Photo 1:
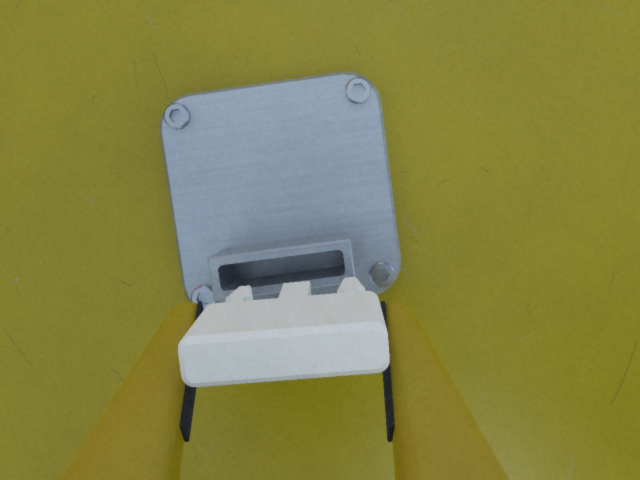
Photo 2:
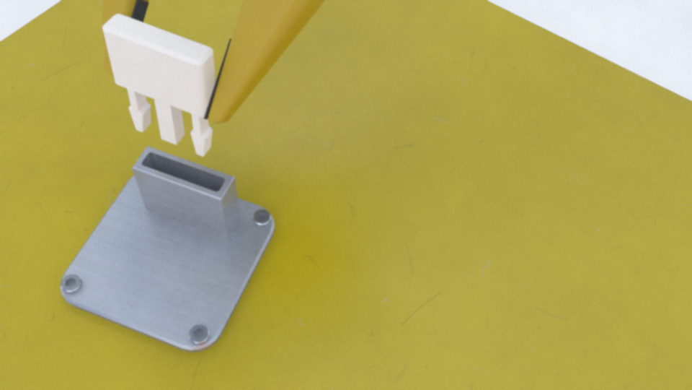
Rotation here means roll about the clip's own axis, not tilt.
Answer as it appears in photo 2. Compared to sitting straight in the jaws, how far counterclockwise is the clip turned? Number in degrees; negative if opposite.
5
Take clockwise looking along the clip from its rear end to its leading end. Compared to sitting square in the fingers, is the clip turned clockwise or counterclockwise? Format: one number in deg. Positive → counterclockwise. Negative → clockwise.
5
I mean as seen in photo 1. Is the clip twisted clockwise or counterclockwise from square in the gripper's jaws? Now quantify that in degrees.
Counterclockwise, 5°
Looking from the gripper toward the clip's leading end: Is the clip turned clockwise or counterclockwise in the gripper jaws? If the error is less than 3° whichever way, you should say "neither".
Counterclockwise
